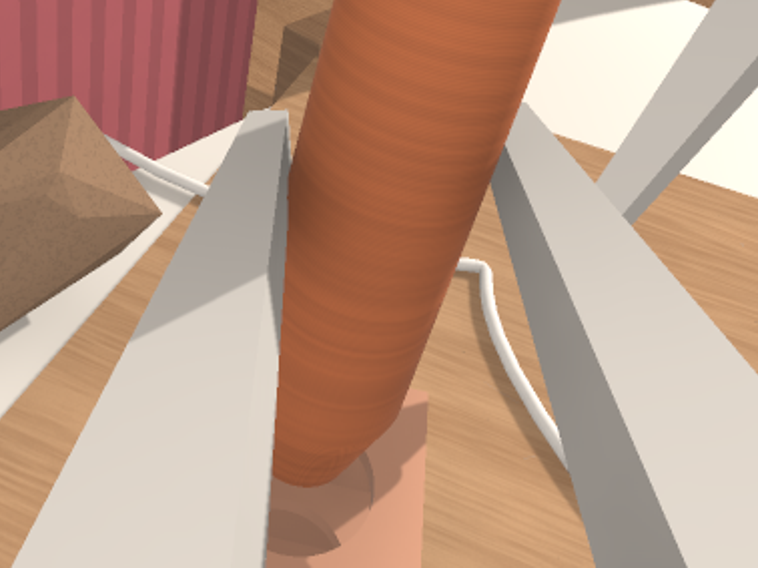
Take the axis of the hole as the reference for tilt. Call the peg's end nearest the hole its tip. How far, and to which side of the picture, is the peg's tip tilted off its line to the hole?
4° to the left

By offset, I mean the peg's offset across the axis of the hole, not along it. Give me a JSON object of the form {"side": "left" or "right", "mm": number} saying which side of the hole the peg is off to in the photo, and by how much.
{"side": "left", "mm": 0.6}

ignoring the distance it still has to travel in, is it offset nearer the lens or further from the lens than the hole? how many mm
further from the lens, 1.0 mm

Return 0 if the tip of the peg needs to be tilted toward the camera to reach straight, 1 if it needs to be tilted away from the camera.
1

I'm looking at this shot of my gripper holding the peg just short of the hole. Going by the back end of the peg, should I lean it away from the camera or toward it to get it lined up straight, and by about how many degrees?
Toward the camera, 3°

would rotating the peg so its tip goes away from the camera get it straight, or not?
yes
